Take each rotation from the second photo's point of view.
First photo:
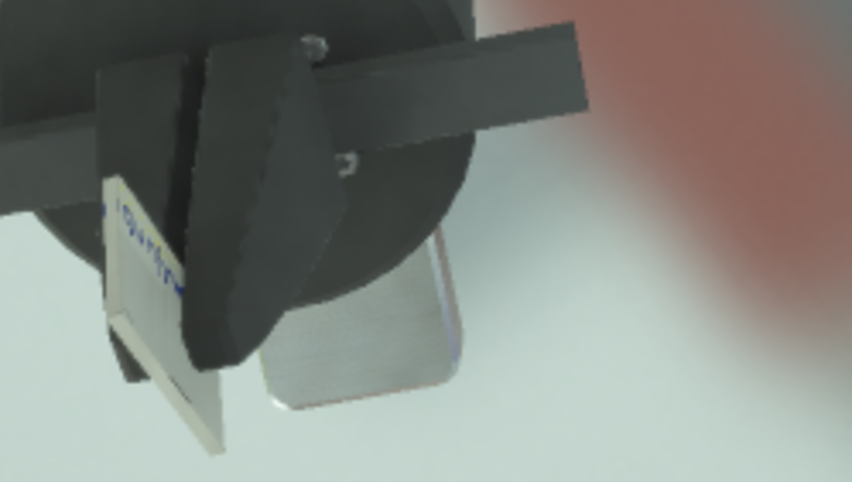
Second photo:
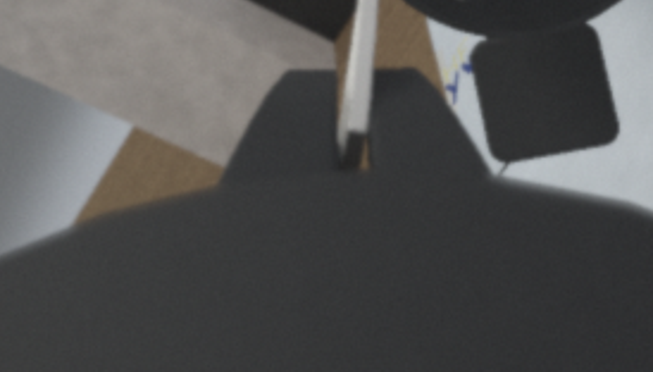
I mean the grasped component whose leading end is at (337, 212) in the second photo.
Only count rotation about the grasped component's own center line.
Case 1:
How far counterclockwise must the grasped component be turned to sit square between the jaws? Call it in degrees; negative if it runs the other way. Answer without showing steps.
5.7
